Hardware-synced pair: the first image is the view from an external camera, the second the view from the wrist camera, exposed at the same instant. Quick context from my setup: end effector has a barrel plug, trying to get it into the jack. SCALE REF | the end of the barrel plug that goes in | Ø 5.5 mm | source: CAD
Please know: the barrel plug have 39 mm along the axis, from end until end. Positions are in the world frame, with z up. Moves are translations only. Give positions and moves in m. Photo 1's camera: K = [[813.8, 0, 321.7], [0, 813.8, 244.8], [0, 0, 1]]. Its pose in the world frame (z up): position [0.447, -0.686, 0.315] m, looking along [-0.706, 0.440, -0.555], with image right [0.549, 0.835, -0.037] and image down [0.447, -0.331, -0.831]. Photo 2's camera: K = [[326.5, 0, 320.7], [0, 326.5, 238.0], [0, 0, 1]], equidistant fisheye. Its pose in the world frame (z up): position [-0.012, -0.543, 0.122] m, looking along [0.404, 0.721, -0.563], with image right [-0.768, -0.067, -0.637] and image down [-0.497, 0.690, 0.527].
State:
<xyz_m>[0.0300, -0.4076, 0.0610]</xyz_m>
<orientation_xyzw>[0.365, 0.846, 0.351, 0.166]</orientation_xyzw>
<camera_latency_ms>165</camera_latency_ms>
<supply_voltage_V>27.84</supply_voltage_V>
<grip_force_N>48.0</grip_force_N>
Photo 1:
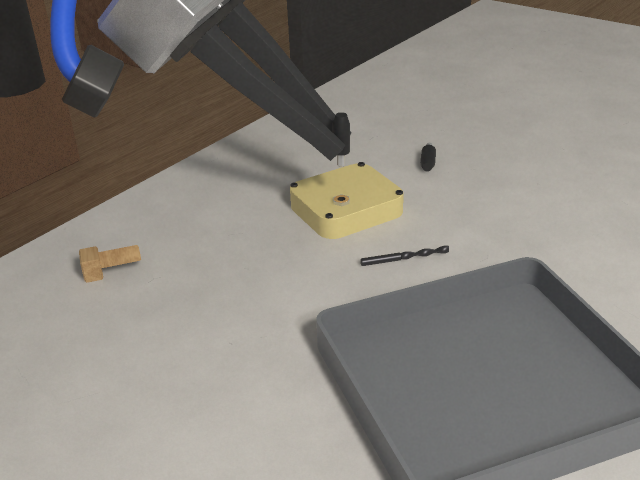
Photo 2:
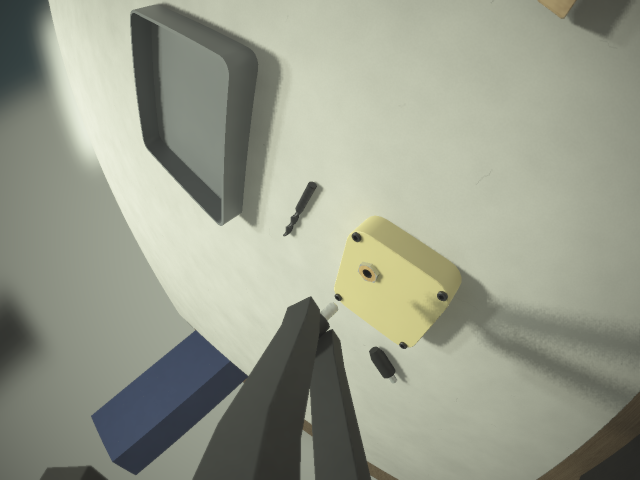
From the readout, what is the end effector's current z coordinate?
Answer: 0.0610 m
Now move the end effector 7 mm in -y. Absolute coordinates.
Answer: [0.0300, -0.4146, 0.0610]
